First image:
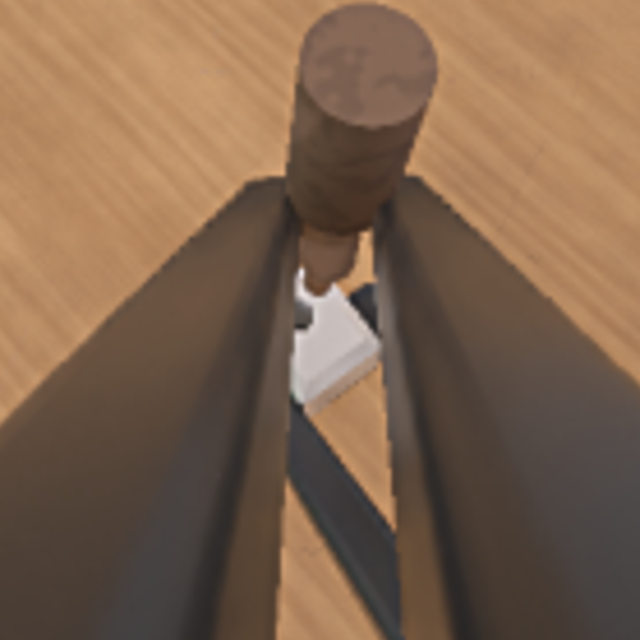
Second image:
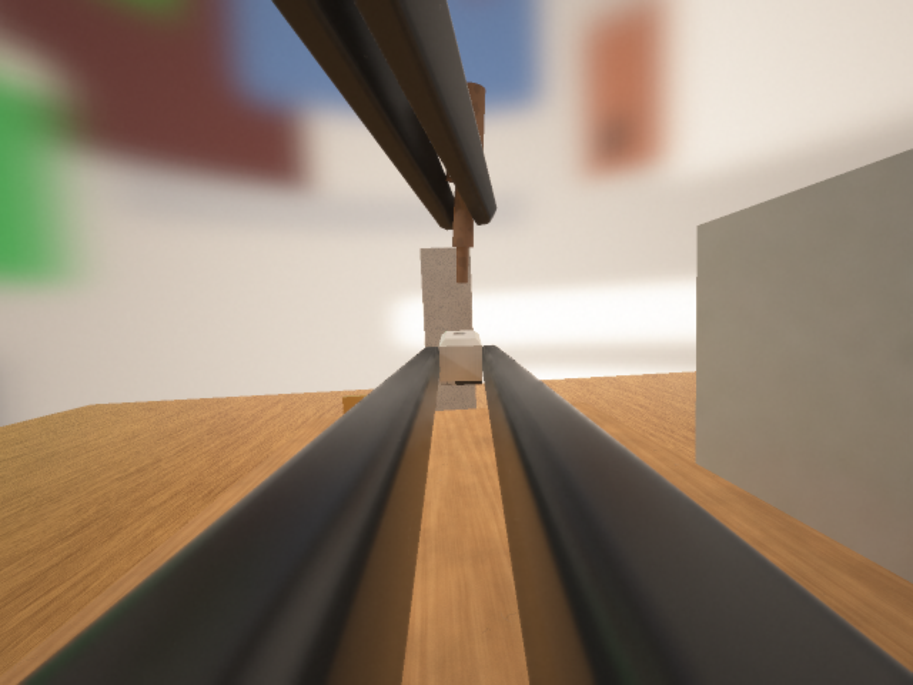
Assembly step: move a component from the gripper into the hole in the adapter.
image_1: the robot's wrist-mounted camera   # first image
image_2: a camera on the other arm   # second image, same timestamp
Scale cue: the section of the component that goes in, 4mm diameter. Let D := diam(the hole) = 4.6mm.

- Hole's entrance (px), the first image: (298, 316)
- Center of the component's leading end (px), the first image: (317, 282)
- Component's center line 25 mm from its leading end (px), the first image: (334, 209)
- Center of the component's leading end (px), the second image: (462, 282)
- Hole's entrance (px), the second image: (459, 333)
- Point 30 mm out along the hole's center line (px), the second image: (456, 247)
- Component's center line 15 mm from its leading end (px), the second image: (462, 237)
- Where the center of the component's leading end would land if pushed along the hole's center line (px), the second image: (463, 334)
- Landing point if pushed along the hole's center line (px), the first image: (314, 321)

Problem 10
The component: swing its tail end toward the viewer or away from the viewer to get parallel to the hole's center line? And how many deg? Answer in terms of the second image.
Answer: Away, 1°

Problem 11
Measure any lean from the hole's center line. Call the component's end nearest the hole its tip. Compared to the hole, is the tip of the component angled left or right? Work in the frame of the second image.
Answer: Left.

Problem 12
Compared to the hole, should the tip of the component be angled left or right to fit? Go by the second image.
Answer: Right.
